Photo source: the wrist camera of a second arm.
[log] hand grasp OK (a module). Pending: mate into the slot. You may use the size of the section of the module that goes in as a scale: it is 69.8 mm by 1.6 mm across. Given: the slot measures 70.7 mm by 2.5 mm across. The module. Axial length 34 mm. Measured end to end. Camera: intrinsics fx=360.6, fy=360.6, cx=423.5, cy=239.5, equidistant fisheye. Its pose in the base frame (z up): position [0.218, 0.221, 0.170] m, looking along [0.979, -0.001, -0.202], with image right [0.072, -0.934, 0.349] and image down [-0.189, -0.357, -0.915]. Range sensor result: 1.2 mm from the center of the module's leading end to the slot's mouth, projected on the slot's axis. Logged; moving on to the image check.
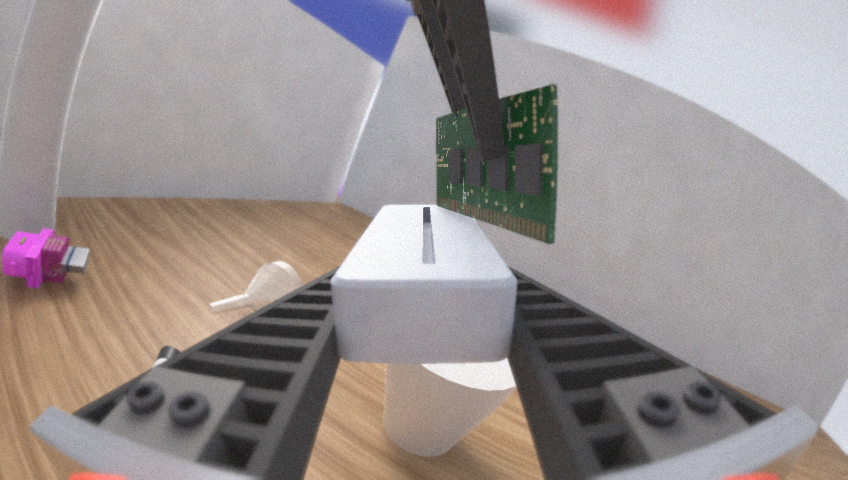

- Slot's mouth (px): (427, 225)
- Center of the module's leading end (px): (479, 219)
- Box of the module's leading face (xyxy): [437, 206, 550, 243]
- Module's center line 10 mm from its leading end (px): (479, 185)
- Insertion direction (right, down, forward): [0.00, 0.97, 0.24]
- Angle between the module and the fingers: 13 deg
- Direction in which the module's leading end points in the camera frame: [0.01, 0.98, 0.21]
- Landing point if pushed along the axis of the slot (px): (478, 223)
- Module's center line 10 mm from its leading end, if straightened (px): (480, 185)

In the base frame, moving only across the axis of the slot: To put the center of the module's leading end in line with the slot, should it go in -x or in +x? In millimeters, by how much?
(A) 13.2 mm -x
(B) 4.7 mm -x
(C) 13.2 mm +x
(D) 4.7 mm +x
B

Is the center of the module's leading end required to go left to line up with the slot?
Yes

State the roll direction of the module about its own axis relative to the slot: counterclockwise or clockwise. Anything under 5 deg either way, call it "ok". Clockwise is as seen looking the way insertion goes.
Counterclockwise

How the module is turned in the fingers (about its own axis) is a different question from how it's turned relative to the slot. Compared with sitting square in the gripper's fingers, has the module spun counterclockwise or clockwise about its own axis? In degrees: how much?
Counterclockwise, 18 deg

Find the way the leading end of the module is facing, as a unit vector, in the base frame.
[0.03, -0.36, -0.93]

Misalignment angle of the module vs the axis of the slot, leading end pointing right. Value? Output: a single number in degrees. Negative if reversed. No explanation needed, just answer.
1

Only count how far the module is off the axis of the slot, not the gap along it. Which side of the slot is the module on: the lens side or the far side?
the far side

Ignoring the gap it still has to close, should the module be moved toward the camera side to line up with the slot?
Yes

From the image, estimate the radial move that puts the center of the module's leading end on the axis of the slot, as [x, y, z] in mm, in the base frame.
[-4.7, 14.0, -5.4]

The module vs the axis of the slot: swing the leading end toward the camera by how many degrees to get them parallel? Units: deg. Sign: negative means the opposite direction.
-2

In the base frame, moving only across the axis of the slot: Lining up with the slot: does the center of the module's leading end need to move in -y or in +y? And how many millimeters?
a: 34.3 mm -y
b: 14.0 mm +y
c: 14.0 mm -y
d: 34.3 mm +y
b
